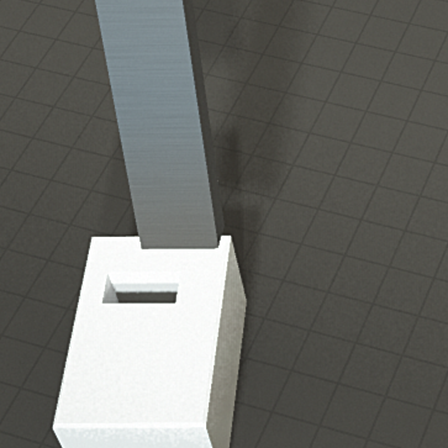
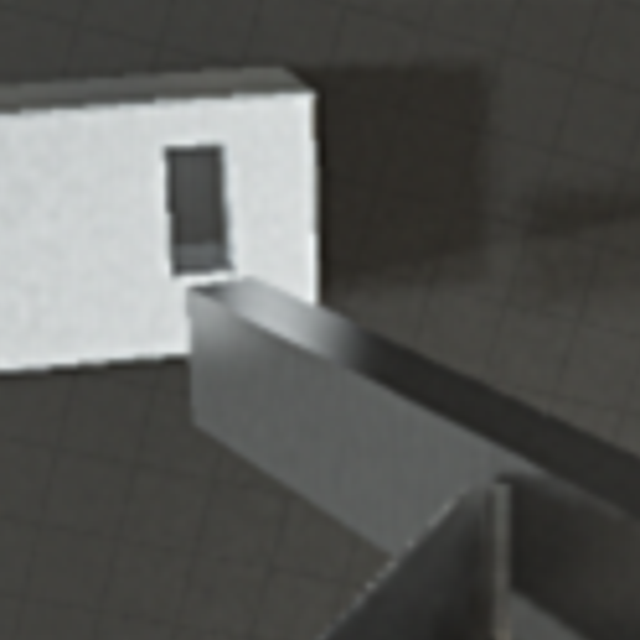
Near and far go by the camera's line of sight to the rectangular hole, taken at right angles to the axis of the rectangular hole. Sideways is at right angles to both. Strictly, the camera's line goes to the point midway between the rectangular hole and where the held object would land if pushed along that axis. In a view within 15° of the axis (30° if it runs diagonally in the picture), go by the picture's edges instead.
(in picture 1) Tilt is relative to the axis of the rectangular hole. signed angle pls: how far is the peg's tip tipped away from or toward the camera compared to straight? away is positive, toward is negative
-16°

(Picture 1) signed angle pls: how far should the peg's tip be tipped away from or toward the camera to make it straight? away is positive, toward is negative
+16°

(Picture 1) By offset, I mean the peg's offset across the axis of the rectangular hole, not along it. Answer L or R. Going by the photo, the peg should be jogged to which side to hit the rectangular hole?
L

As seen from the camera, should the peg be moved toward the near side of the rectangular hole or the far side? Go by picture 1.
far

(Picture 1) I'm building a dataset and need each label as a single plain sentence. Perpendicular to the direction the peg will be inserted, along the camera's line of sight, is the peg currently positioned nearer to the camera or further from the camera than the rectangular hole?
It is positioned nearer to the camera.

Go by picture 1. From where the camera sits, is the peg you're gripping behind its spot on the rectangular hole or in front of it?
In front

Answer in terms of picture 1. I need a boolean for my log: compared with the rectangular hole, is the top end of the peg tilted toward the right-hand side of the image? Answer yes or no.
yes

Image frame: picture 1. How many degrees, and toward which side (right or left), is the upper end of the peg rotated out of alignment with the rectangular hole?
6° to the right
